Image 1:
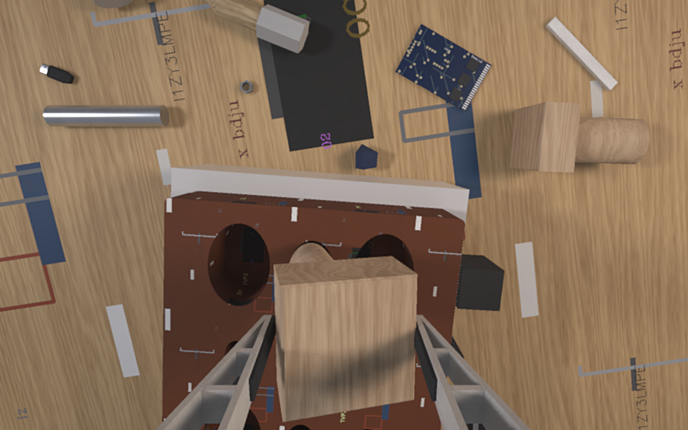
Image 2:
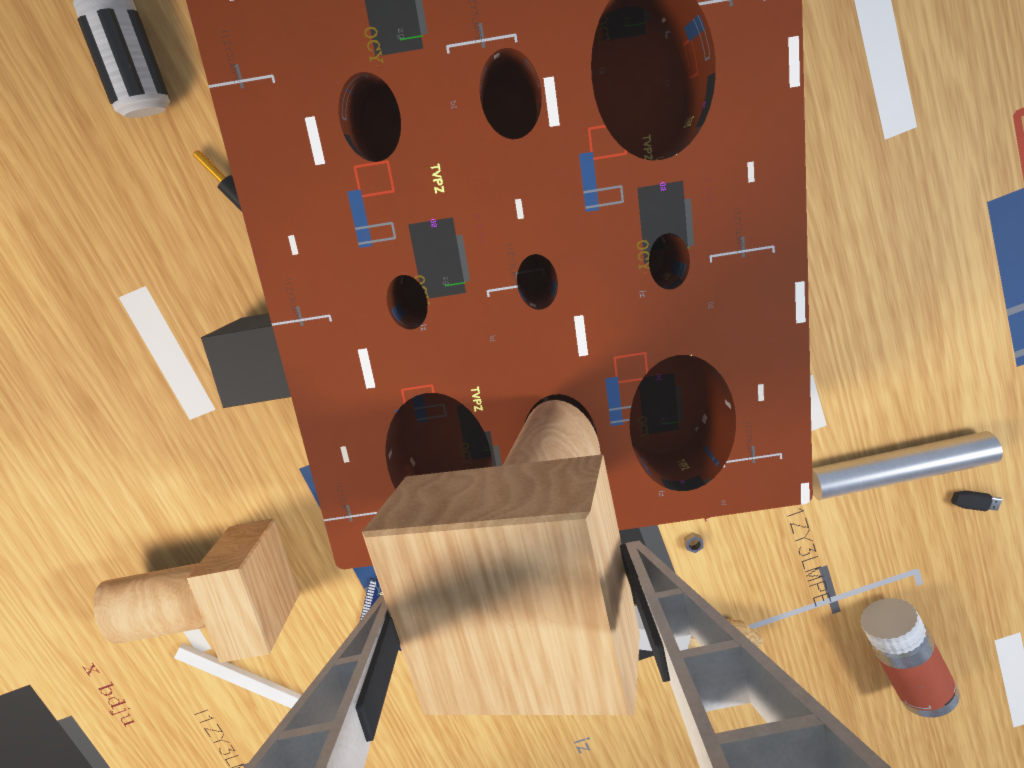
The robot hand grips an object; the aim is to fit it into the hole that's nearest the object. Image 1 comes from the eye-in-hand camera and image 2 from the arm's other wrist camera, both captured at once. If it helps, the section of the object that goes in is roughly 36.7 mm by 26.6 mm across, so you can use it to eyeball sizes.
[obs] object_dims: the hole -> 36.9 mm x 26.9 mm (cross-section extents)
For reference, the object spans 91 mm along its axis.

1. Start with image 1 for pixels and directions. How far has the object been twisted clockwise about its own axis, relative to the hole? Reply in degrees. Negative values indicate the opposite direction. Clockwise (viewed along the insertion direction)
-4.3
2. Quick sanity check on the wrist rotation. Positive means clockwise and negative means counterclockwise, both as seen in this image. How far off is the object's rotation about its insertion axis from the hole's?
-4.3°
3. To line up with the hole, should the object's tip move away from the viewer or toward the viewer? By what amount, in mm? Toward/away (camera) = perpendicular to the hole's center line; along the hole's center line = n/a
0.0 mm
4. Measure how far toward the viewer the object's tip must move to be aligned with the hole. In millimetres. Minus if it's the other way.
0.0
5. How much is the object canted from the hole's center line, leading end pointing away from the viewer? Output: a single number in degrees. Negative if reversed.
3.6
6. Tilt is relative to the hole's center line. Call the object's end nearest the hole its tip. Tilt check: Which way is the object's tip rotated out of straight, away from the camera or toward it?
The tip is rotated 3.6° away from the camera.
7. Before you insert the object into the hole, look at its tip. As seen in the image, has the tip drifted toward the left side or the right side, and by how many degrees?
The left side, 13.6 degrees
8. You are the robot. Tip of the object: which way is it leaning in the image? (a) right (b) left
b
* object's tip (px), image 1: (310, 273)
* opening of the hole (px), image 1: (311, 270)
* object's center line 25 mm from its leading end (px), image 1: (318, 287)
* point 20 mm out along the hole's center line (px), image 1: (308, 281)
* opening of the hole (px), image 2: (560, 443)
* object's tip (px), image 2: (561, 449)
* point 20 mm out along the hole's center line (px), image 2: (565, 466)
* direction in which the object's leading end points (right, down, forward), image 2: [0.22, -0.33, 0.92]
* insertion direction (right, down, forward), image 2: [-0.01, -0.29, 0.96]
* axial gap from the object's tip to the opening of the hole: 5.3 mm
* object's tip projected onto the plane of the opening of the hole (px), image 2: (560, 443)
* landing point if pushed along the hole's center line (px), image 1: (311, 270)
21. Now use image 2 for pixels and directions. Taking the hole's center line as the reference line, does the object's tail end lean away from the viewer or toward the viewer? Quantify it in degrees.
0.2 degrees away
